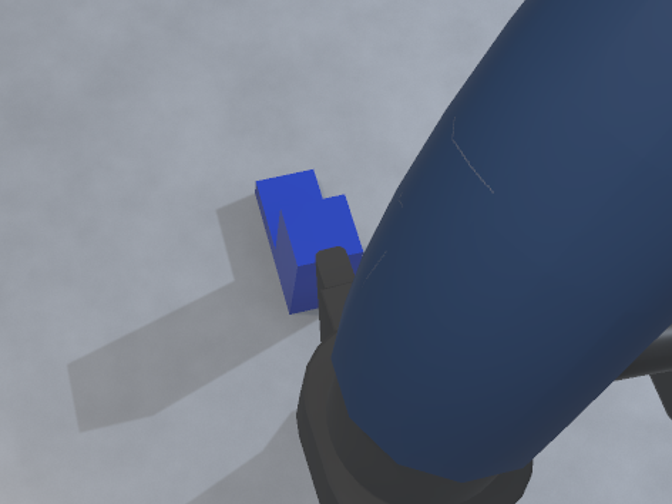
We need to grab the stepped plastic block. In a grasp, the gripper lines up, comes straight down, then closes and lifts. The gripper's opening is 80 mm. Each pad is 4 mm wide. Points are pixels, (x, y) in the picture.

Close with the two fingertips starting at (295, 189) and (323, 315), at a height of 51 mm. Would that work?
Yes.
